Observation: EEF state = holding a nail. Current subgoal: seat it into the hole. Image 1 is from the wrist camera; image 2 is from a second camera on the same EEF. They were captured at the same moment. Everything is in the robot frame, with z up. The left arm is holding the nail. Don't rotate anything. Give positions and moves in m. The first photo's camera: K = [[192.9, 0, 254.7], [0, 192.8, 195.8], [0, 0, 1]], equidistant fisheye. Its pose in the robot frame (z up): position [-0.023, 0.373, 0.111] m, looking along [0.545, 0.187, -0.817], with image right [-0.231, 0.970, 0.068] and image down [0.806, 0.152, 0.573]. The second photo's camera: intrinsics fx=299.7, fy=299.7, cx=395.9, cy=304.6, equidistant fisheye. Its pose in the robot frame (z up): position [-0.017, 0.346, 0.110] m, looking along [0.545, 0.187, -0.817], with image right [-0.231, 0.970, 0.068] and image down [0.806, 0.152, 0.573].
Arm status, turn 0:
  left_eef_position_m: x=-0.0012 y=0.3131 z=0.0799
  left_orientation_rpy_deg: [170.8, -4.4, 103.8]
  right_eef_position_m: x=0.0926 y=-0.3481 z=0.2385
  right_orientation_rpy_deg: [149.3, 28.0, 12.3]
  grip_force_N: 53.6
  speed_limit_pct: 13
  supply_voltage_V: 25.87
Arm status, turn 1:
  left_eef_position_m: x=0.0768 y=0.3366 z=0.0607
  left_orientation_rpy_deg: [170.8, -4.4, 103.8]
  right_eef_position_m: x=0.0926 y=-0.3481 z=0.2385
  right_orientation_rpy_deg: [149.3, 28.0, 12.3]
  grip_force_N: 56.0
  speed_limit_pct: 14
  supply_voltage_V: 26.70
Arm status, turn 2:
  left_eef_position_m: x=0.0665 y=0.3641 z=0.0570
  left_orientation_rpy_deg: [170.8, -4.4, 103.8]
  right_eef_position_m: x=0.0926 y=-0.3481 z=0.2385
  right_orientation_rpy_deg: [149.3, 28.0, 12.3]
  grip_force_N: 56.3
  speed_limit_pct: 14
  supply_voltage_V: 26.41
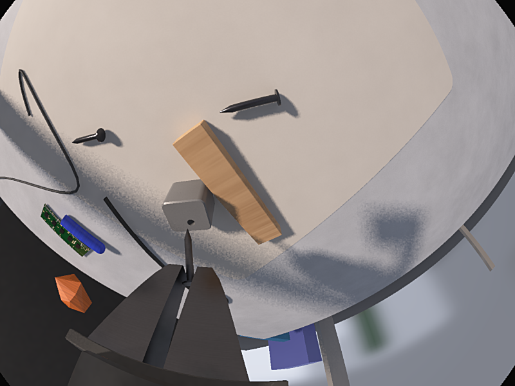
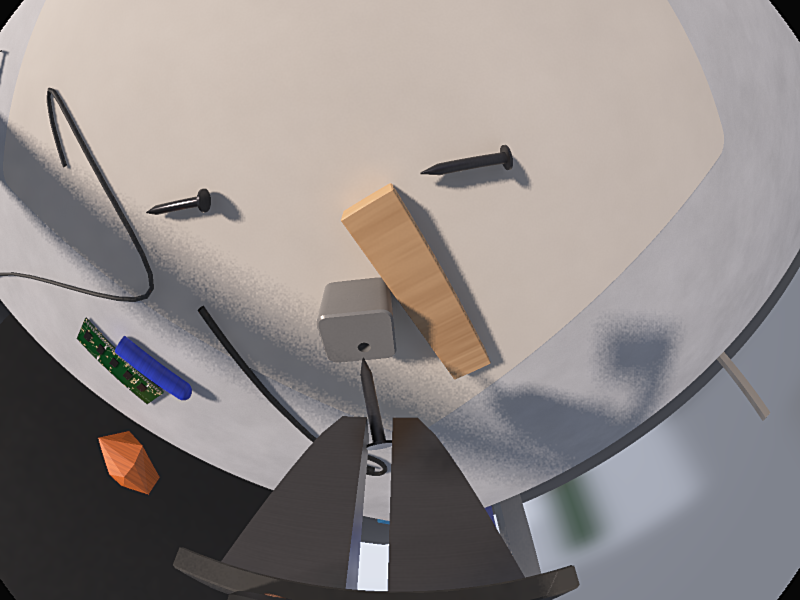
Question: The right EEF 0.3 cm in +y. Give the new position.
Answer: x=0.0926 y=-0.3451 z=0.2385
